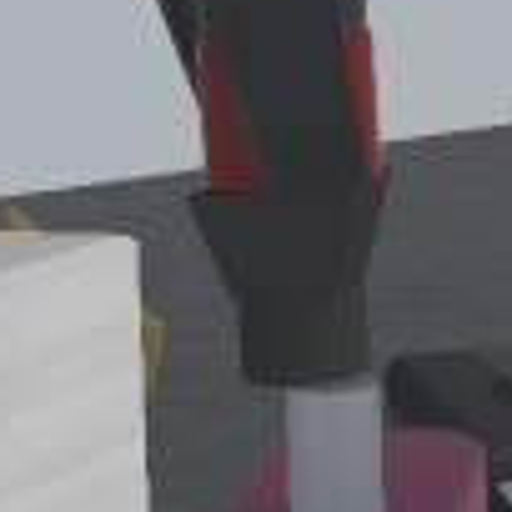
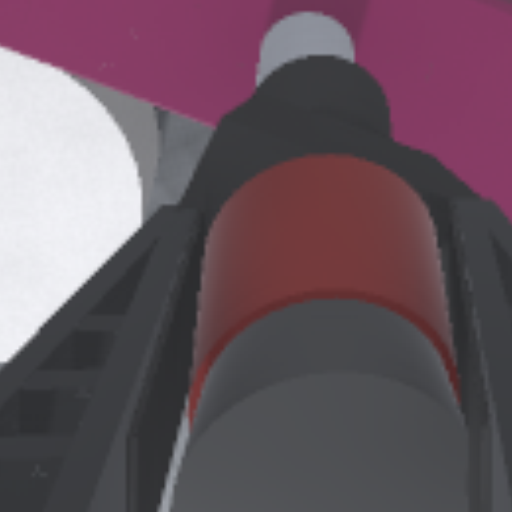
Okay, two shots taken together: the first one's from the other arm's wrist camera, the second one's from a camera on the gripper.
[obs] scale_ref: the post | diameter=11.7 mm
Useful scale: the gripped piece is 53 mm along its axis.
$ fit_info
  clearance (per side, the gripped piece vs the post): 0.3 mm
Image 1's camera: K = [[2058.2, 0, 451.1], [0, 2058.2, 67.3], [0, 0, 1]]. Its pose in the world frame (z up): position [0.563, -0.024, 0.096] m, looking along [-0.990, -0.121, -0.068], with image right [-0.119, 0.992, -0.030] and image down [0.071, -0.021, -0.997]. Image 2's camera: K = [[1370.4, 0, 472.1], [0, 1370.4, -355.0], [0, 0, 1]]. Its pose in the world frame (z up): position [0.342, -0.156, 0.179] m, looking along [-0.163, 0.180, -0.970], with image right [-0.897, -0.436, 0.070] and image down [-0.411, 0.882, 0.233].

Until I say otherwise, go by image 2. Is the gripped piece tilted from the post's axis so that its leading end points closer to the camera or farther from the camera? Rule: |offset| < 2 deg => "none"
none

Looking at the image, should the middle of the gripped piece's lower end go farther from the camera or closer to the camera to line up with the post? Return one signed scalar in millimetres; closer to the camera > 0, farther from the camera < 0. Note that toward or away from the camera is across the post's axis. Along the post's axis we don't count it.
-2.9

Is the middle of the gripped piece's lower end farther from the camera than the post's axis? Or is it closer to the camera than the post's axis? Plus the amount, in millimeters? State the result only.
Closer, 2.9 mm
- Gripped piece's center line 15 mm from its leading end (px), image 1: [298, 255]
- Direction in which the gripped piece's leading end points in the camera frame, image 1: [0.06, 1.00, 0.02]
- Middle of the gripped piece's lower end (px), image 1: [306, 374]
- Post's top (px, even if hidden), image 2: [299, 137]
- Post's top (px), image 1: [332, 382]
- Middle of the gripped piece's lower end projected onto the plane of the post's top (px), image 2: [318, 114]
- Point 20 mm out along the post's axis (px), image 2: [289, 254]
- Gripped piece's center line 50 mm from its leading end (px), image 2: [327, 474]
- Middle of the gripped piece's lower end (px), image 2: [317, 119]

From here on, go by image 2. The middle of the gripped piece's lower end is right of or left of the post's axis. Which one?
Right

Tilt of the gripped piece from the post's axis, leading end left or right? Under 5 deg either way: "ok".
ok

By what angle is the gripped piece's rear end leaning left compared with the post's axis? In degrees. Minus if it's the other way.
-3.0
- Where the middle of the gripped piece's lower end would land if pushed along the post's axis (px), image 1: [306, 381]
